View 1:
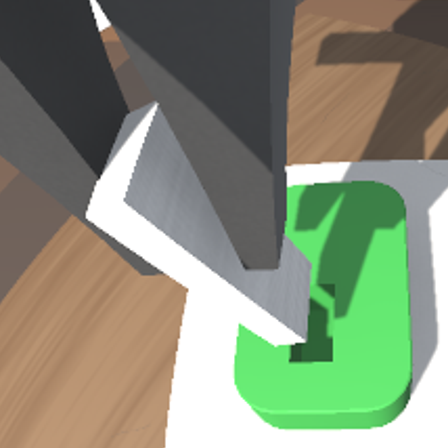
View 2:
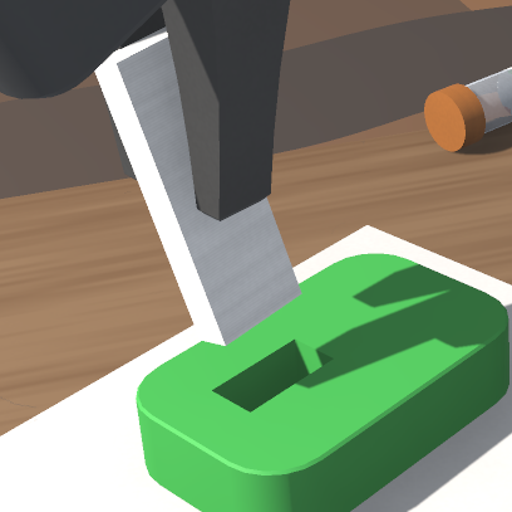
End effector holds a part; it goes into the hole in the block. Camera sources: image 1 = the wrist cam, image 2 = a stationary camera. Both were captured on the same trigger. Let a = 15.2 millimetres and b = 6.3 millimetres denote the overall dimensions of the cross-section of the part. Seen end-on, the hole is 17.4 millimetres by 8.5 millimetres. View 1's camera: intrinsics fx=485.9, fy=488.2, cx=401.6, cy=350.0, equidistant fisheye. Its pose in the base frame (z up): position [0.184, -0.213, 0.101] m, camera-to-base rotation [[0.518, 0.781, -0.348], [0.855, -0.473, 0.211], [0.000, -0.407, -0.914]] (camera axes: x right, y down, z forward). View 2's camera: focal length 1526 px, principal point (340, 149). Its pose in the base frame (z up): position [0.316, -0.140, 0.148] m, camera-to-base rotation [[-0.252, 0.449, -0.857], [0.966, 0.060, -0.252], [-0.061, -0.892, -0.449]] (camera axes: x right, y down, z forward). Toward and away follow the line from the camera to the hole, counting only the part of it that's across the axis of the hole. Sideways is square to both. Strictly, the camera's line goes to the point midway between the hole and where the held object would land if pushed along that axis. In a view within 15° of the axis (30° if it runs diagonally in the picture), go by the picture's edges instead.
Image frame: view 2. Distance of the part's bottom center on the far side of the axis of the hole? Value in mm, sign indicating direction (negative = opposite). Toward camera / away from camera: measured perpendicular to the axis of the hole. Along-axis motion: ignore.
0.3
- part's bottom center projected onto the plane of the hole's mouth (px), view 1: (303, 329)
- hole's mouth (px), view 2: (273, 374)
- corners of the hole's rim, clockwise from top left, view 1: (294, 285), (335, 283), (332, 361), (289, 362)
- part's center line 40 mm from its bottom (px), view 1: (143, 172)
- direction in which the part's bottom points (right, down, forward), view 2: [0.31, 0.90, 0.31]

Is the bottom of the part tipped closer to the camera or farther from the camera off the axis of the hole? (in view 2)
closer

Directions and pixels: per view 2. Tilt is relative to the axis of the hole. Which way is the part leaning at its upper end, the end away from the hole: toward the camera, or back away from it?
Back away from it
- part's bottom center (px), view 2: (251, 316)
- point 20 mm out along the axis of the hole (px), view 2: (262, 259)
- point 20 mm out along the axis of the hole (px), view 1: (293, 265)
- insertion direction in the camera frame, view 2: [0.06, 0.89, 0.45]
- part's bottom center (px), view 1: (293, 303)
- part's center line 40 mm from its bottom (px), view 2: (156, 66)

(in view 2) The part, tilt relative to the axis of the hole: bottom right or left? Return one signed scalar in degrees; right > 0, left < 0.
14

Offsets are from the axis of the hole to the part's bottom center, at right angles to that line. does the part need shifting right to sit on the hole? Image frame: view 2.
yes

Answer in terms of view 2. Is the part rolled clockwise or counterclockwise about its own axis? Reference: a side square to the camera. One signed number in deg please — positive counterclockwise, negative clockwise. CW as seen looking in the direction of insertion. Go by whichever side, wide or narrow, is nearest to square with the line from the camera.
31
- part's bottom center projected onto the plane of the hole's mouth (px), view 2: (257, 375)
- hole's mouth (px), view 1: (312, 321)

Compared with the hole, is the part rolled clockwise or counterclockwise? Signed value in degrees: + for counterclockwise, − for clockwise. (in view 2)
-2

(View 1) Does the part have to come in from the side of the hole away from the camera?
No

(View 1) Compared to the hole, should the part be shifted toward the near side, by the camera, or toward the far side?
Toward the far side, 0.9 mm.
